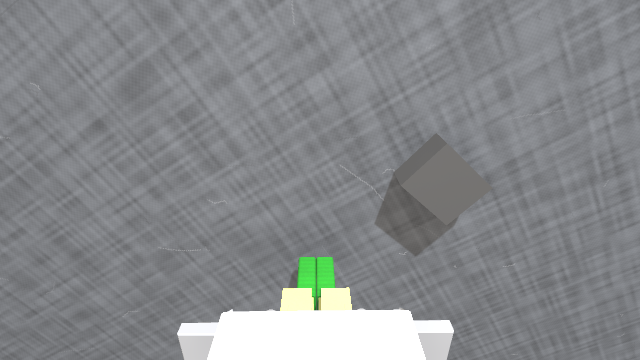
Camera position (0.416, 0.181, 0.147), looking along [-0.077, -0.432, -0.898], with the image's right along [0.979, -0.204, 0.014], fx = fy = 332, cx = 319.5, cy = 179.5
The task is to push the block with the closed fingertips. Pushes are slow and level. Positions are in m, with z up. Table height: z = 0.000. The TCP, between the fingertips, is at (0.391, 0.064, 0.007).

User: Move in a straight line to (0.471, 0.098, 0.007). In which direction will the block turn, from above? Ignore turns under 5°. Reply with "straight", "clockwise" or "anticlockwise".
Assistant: anticlockwise

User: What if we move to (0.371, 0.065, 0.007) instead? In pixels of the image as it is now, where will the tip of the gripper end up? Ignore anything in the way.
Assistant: (278, 269)

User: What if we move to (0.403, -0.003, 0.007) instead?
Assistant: (357, 344)
